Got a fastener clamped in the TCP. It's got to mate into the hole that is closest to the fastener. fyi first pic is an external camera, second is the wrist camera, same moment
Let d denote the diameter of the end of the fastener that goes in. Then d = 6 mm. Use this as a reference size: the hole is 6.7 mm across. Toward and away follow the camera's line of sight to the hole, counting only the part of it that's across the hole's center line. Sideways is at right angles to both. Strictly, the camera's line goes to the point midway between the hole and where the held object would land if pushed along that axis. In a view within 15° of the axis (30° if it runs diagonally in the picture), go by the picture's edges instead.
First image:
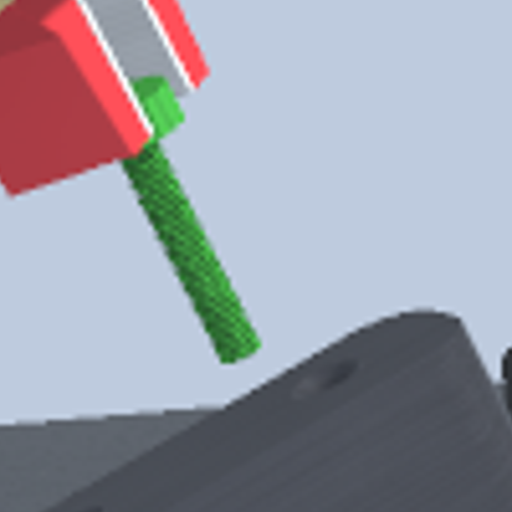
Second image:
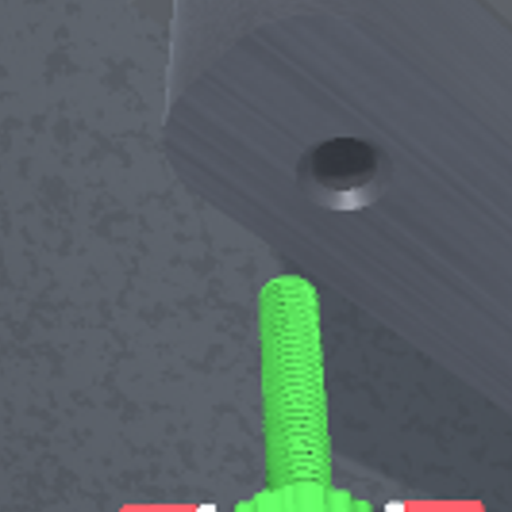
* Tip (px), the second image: [288, 296]
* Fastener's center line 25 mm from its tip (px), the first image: [155, 184]
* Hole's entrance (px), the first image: [326, 378]
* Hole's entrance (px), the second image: [344, 173]

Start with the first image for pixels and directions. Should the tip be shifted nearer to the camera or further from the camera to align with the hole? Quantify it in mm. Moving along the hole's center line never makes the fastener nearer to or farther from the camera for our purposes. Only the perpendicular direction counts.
Nearer, 11 mm

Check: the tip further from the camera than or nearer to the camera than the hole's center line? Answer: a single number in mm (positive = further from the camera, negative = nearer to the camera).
11
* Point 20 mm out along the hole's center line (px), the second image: [355, 311]
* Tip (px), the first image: [241, 353]
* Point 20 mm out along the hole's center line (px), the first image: [255, 242]
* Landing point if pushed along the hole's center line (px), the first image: [257, 384]

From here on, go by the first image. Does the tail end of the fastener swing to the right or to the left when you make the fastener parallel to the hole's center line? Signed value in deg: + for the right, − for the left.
-1

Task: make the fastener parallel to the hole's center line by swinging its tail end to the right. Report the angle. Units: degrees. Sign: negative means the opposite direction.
-1
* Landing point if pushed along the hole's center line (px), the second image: [287, 266]

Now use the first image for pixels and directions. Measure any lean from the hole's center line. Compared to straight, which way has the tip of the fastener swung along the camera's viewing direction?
Away from the camera

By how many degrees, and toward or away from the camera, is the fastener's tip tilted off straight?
2 degrees, away from the camera.
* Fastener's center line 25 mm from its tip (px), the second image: [298, 481]

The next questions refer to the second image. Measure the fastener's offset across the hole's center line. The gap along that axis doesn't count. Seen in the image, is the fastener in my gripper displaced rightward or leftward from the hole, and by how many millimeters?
Leftward, 6 mm

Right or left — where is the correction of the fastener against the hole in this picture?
Right

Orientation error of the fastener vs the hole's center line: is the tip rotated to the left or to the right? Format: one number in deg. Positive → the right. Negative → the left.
-1
